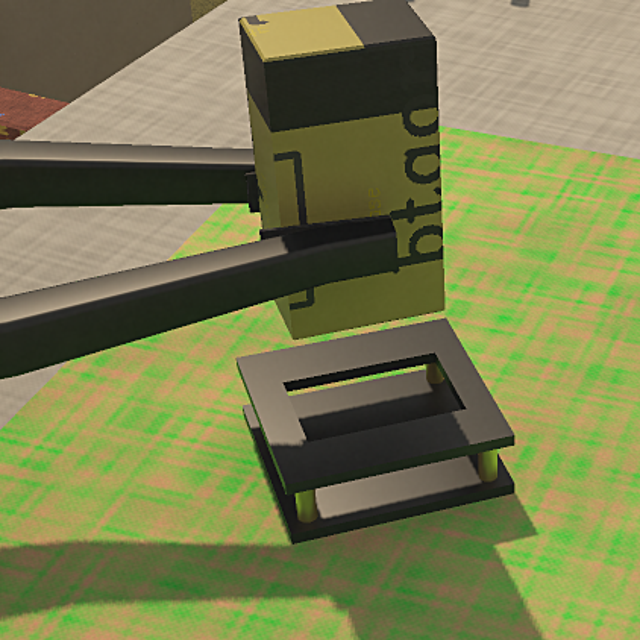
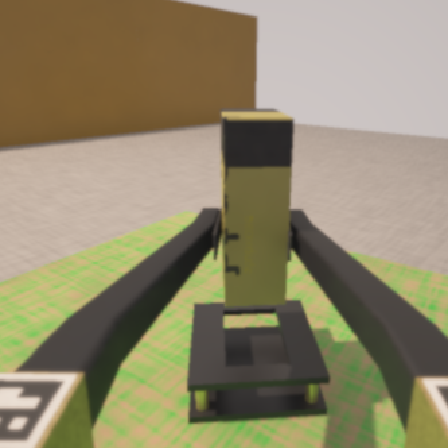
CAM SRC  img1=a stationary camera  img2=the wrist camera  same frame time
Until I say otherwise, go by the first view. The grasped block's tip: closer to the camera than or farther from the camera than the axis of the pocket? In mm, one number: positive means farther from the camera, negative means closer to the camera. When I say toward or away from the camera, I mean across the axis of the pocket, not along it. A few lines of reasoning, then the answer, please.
The first view: bottom at [356, 301], pocket at [373, 395]
The second view: bottom at [250, 282], pocket at [253, 334]
Let g be the gap along the axis, d the offset away from the first view's camera, and s the offset to the right in the first view
s ≈ -2.6 mm
In the first view it looks 23.8 mm out along the axis: 0.81 g + 0.59 d = 23.8
In the second view it looks -1.7 mm across the axis (right is positive): -0.99 d + 0.12 s = -1.7
Solving: g = 28.4 mm, d = 1.4 mm
So: +1.4

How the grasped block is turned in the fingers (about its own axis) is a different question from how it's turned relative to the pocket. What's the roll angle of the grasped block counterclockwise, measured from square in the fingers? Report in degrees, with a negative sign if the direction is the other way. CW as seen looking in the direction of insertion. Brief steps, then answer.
Across its bottom, its midline runs from [283, 315] to [428, 287]
Square in the fingers, that would run from [281, 311] to [430, 292]
So it's rolled about 6° counterclockwise
So: +6

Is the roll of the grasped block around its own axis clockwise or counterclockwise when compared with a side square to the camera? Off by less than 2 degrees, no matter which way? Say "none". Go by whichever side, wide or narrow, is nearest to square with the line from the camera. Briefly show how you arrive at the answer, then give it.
Across its bottom, its midline runs from [283, 315] to [428, 287]
Square to the camera, that would run from [280, 305] to [431, 297]
So it's rolled about 14° counterclockwise
So: Counterclockwise
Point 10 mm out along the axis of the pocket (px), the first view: [371, 364]
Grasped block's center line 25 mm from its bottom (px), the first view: [350, 213]
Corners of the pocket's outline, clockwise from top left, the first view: [282, 382], [434, 352], [466, 409], [307, 442]
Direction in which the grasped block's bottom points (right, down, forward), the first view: [-0.03, 0.78, 0.62]
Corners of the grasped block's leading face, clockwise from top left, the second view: [223, 264], [270, 262], [284, 304], [226, 307]
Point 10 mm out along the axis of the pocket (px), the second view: [253, 315]
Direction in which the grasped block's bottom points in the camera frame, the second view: [-0.02, 0.95, 0.31]
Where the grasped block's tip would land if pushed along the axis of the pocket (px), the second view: [249, 337]
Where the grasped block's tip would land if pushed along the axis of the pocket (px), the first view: [363, 393]

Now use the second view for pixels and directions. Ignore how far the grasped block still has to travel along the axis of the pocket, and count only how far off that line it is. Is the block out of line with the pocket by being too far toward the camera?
Yes

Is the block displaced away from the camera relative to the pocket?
No
